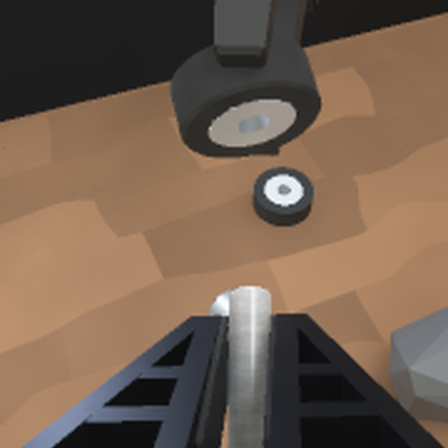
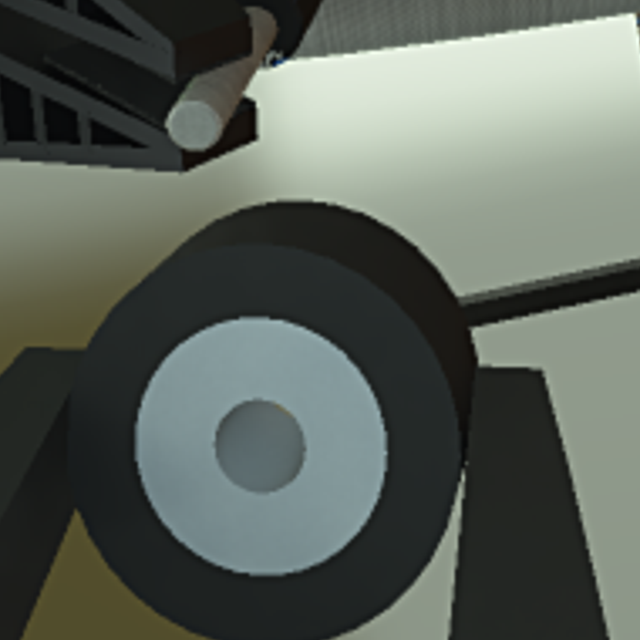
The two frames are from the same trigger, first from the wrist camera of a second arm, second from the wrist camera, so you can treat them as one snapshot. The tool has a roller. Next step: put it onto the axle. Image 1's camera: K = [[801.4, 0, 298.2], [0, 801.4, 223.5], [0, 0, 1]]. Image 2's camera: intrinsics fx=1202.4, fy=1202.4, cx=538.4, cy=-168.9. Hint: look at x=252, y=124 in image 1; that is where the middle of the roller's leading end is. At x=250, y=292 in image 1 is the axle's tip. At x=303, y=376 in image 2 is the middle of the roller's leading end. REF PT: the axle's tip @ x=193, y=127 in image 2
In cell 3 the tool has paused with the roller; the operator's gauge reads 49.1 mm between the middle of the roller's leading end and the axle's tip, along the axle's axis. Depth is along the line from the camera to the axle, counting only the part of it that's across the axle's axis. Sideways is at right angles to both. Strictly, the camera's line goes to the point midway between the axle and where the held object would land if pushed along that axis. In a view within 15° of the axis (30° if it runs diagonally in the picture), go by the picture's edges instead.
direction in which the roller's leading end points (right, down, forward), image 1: [0.26, 0.90, -0.34]

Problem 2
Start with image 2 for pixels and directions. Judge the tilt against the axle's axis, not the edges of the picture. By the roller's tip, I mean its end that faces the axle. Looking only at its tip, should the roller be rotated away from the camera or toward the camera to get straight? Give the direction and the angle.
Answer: Toward the camera, 11°
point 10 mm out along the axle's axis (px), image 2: x=169, y=166
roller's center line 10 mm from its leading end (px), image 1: x=242, y=87
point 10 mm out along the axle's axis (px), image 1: x=250, y=239

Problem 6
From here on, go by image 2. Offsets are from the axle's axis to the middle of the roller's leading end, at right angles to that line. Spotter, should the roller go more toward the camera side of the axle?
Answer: No
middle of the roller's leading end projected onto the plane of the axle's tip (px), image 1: x=252, y=334

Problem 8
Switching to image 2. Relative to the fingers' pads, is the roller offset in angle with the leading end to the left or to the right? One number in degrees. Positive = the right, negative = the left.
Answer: +4
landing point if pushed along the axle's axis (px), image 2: x=381, y=121

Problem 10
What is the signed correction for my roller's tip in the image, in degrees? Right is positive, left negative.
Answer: -9°

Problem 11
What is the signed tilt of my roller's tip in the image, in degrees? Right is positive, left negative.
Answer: 9°
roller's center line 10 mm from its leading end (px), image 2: x=269, y=431

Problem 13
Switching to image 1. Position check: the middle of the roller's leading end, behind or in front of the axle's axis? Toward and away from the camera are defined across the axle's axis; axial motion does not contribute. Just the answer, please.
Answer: behind

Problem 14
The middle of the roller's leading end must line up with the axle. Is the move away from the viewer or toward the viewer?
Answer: toward
